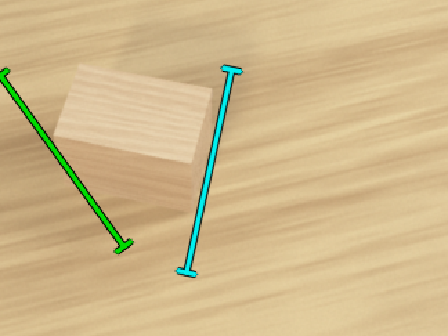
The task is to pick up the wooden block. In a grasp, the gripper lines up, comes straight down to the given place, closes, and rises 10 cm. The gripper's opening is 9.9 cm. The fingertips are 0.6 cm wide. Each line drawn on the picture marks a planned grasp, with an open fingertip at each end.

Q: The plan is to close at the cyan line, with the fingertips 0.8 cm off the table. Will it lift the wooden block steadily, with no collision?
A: No
